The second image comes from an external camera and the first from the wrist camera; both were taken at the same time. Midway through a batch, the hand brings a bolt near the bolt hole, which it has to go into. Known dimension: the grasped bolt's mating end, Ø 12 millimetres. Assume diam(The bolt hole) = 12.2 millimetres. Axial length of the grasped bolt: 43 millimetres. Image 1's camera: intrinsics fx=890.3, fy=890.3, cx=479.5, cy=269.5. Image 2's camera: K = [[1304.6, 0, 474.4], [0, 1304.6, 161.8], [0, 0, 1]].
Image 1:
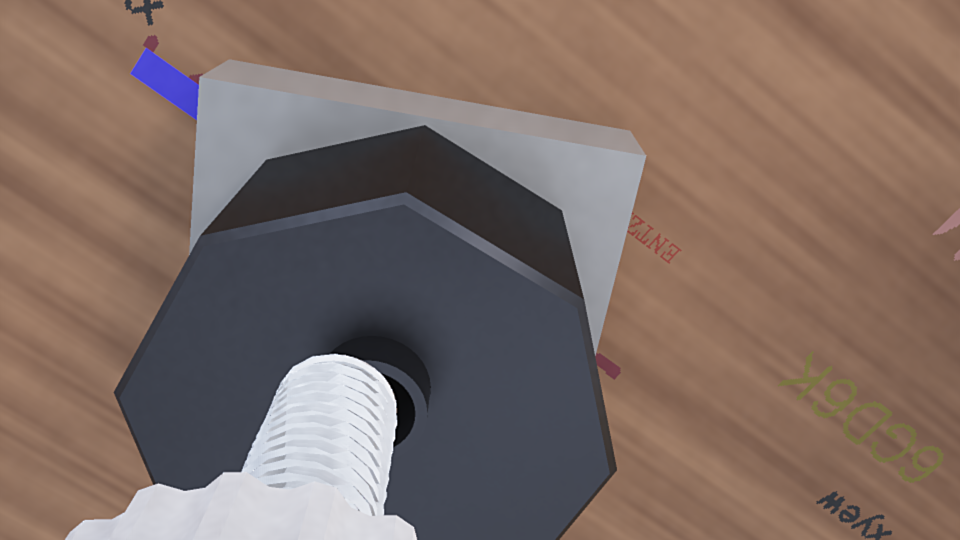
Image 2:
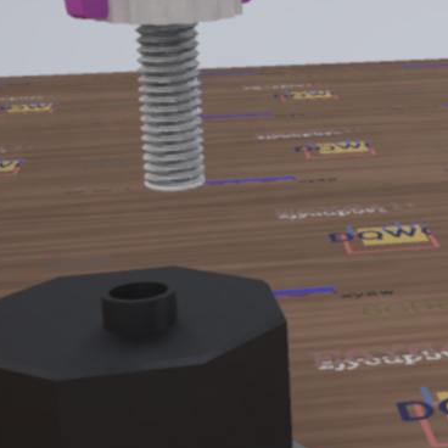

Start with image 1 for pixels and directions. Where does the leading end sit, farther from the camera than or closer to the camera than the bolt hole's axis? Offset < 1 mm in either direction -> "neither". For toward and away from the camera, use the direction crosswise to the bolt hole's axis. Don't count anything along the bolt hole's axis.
closer

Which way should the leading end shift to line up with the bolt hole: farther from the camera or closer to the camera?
farther

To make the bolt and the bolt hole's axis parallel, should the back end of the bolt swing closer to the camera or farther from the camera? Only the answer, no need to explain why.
farther
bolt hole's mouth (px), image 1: [368, 412]
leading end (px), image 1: [336, 407]
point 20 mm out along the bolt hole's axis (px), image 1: [345, 509]
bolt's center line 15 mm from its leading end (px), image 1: [310, 498]
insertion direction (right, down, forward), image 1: [0.01, -0.38, 0.93]
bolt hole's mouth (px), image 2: [138, 290]
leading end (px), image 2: [175, 184]
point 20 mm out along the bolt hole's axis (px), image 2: [131, 197]
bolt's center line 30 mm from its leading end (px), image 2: [166, 32]
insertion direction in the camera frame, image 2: [0.01, 0.98, 0.21]
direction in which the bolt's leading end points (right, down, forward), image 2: [-0.01, 0.97, 0.25]
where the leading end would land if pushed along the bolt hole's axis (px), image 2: [182, 307]
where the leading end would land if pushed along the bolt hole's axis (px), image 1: [368, 299]

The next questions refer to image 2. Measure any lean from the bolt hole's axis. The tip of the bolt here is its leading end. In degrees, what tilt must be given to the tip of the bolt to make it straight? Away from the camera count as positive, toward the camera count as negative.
-2°
